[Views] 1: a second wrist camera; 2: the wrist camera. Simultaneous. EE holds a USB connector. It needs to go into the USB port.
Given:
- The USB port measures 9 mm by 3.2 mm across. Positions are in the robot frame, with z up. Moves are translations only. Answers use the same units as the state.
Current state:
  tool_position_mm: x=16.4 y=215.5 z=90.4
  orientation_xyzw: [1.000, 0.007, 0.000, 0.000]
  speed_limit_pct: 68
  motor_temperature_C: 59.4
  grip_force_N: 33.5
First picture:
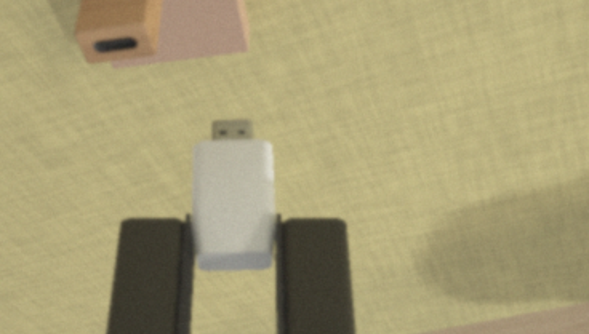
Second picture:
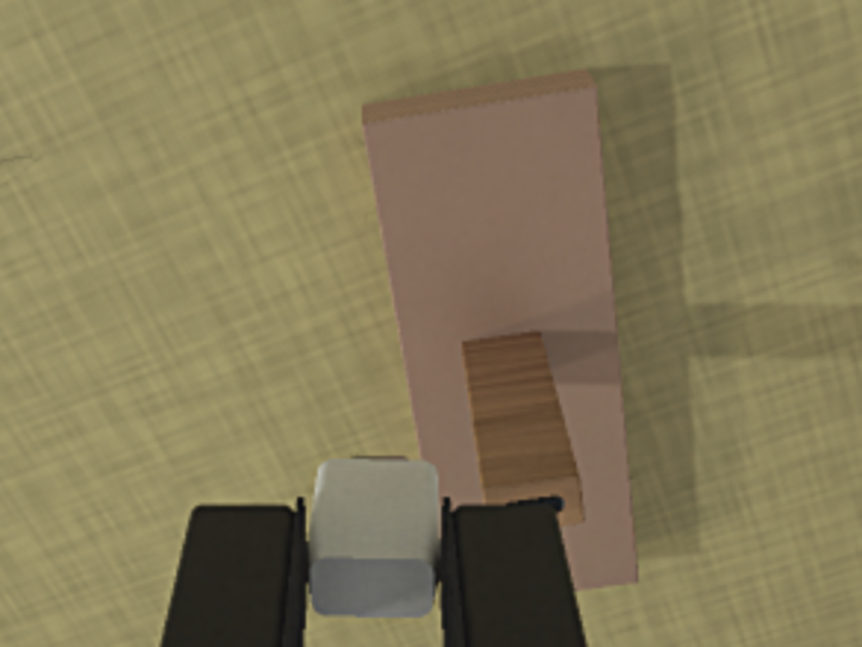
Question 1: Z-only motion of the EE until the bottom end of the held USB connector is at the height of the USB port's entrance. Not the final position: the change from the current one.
x=0.0 y=0.0 z=-8.2
